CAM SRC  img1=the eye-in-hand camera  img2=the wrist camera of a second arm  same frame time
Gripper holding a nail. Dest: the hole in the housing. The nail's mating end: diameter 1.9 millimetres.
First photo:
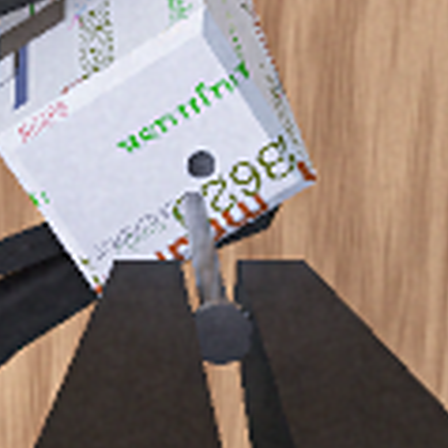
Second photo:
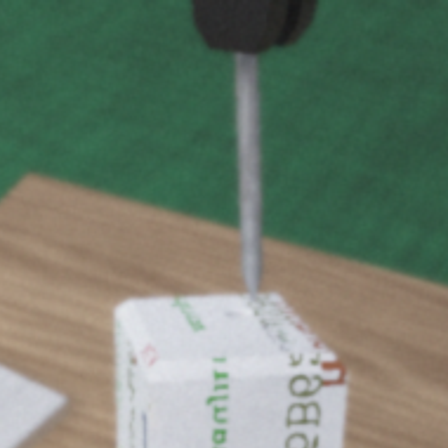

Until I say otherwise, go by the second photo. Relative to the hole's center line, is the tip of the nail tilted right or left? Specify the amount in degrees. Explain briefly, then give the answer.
Tip at (253, 302)
10 mm back along its center line: (250, 192)
If it were straight, that would be at (258, 192)
The difference has a component of 7.8 px left
At about 11.25 px/mm, that's 7.8 / 11.25 = 0.7 mm
Its rear end leans asin(0.7 / 10) = 4° that way, so its tip points right
So: Right, 4 deg
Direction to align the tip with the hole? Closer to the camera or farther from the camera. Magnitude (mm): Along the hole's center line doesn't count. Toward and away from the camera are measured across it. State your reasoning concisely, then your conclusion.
The second photo: tip at (253, 302), hole at (238, 313)
The first photo: tip at (190, 193), hole at (202, 166)
Let g be the gap along the axis, d the offset away from the second photo's camera, and s the offset to the right in the second photo
s ≈ 1.4 mm
In the second photo it looks 1.0 mm out along the axis: 0.95 g + 0.3 d = 1.0
In the first photo it looks -1.4 mm across the axis (right is positive): 1.0 d + 0.09 s = -1.4
Solving: g = 1.5 mm, d = -1.5 mm
So: Farther, 1.5 mm
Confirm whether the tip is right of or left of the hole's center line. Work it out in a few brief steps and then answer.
Tip at (253, 302), hole at (238, 313)
Gap along the axis ≈ 1.5 mm
Pushed straight in, it lands at (252, 318)
Its miss has a component of 14.4 px right
Scale that way ≈ 10.58 px/mm
Offset = 14.4 / 10.58 = 1.4 mm
So: Right
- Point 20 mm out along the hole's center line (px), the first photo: (222, 256)
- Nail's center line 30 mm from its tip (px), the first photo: (216, 314)
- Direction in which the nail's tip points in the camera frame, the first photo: [0.00, -0.30, 0.95]
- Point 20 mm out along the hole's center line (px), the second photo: (246, 86)
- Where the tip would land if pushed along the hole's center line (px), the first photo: (189, 186)
